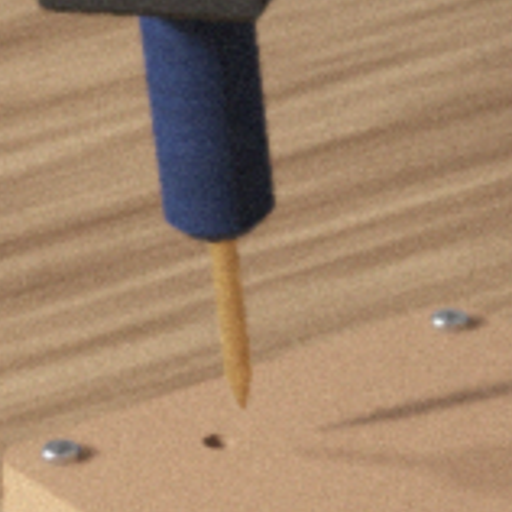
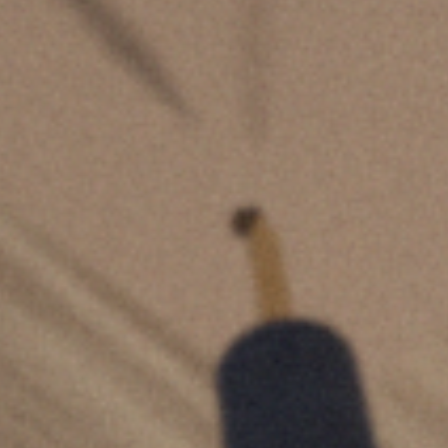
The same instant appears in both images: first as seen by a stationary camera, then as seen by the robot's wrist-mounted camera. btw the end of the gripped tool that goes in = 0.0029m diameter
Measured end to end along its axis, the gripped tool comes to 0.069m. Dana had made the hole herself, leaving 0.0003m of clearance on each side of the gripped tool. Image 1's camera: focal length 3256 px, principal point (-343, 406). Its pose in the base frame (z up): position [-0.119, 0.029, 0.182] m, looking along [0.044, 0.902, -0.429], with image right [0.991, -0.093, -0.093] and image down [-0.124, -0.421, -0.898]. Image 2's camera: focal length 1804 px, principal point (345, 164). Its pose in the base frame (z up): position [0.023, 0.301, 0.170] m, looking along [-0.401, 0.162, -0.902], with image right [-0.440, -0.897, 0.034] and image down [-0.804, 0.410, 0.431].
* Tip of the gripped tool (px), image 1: (243, 409)
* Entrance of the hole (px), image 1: (219, 441)
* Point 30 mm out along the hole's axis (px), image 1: (213, 182)
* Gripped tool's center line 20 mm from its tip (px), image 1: (223, 244)
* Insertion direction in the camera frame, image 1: [0.09, 0.90, 0.43]
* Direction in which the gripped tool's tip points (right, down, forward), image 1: [0.19, 0.86, 0.48]
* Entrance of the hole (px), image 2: (248, 222)
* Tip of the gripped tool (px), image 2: (259, 217)
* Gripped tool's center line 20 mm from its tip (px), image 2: (281, 346)
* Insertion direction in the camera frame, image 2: [-0.03, -0.43, 0.90]
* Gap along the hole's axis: 0.0046 m
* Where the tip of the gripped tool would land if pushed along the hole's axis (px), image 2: (259, 194)
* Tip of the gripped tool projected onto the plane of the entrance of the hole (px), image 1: (243, 448)

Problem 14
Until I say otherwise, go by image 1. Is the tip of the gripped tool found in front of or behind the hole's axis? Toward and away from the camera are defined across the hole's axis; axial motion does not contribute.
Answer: In front

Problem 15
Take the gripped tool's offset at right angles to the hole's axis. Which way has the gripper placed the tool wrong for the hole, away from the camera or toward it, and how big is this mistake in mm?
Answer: Toward the camera, 1.7 mm.

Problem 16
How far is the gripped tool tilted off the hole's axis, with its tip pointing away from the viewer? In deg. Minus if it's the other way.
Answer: 5

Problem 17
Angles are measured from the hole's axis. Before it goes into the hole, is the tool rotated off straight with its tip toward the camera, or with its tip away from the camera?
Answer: It's rotated with its tip away from the camera.

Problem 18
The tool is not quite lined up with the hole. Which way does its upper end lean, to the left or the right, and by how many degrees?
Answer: To the left, 5°

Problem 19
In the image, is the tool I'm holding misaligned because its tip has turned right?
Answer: Yes

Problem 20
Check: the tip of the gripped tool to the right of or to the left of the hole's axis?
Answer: Right

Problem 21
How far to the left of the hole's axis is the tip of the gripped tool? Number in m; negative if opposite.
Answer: -0.0026

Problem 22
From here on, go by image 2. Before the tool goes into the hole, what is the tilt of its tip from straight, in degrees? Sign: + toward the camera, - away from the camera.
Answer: +4°
